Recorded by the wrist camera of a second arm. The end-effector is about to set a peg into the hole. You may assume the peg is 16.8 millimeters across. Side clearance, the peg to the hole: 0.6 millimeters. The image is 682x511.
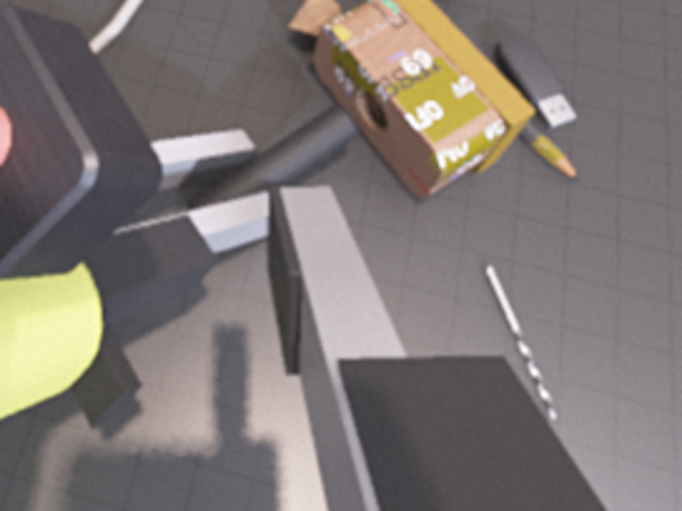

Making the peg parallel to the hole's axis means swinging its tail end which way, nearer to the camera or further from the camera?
Nearer
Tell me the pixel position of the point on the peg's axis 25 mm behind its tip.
x=299, y=151
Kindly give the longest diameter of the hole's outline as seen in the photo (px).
43
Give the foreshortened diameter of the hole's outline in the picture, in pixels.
18
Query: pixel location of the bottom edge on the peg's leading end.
x=357, y=131
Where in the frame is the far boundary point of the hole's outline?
x=364, y=115
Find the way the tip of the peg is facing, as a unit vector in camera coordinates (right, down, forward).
[0.83, -0.54, 0.14]
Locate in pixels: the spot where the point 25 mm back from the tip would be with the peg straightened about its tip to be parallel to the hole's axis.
x=299, y=148
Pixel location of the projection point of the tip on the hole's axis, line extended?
x=354, y=121
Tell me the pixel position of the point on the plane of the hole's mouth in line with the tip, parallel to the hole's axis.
x=366, y=108
